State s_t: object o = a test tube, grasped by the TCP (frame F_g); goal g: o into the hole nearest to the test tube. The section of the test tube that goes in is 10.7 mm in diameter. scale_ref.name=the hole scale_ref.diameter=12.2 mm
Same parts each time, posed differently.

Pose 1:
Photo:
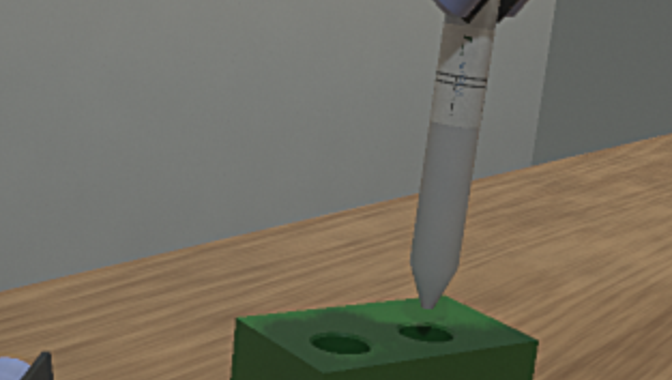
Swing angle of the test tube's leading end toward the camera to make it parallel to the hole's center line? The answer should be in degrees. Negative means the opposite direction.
-2
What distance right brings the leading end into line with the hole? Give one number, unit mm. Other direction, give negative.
0
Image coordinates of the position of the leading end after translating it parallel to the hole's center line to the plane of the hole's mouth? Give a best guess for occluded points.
(424, 331)
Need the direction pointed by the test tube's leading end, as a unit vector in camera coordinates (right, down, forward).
[-0.15, 0.96, 0.22]
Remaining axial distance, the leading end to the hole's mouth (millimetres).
6 mm

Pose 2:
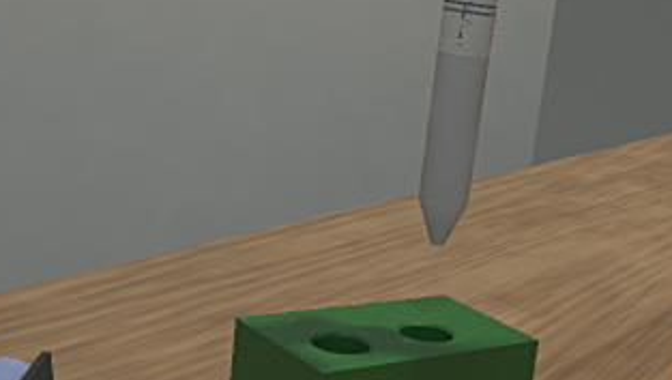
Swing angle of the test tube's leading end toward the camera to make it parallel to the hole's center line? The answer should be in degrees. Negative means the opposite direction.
-1
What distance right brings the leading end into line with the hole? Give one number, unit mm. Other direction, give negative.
0
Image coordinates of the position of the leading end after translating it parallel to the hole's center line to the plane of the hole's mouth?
(425, 334)
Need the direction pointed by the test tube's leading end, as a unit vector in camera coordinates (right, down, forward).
[-0.14, 0.96, 0.24]
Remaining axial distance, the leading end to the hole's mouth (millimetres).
20 mm

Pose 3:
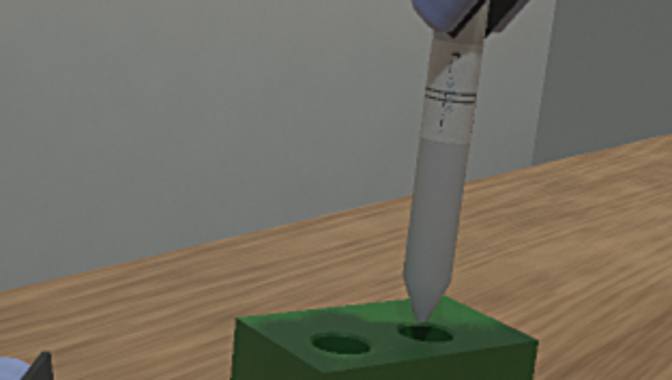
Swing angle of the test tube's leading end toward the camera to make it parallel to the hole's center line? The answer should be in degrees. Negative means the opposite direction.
0
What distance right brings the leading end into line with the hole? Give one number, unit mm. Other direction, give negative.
1
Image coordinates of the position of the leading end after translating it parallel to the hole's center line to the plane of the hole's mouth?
(420, 329)
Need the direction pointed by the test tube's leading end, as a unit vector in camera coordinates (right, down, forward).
[-0.13, 0.96, 0.25]
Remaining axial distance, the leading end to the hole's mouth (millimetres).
2 mm

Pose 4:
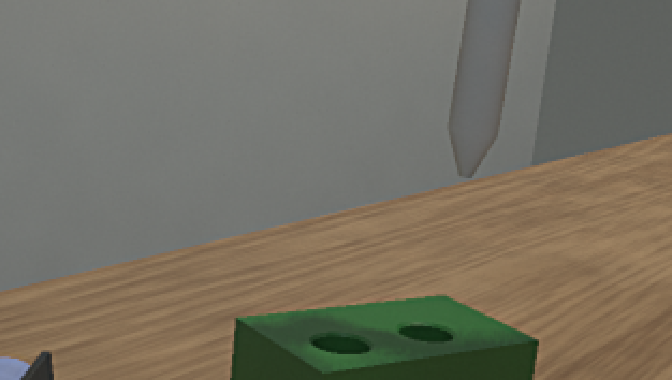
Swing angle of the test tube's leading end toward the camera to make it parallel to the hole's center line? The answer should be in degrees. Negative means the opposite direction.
-3
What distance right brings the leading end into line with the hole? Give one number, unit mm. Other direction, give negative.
-4
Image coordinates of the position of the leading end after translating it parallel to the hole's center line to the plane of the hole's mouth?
(443, 337)
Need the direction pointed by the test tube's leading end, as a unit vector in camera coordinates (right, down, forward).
[-0.16, 0.97, 0.20]
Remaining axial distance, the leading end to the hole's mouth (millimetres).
36 mm

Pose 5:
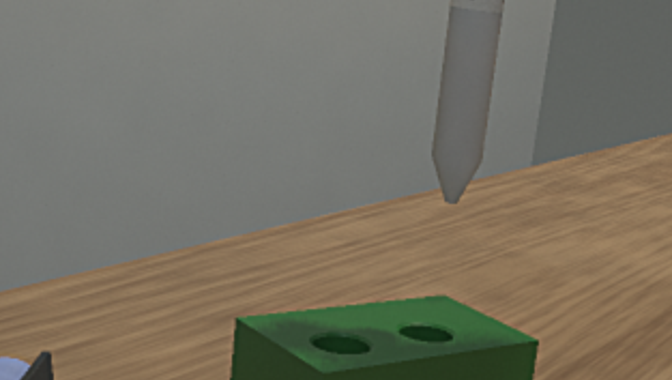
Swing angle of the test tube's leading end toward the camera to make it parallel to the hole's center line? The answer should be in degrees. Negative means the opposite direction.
2
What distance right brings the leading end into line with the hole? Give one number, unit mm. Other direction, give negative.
-2
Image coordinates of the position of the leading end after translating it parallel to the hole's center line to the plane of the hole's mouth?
(433, 335)
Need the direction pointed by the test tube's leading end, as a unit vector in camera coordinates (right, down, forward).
[-0.13, 0.95, 0.29]
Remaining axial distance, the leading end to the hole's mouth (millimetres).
30 mm

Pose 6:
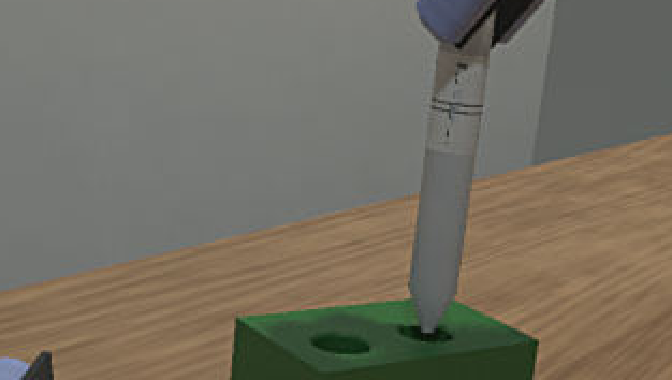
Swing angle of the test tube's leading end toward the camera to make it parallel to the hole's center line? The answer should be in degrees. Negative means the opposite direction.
0
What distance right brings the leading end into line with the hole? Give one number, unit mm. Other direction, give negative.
0
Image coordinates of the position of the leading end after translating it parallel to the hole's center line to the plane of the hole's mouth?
(427, 331)
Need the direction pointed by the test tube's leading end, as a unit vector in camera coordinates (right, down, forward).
[-0.13, 0.96, 0.25]
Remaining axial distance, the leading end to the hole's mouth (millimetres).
0 mm
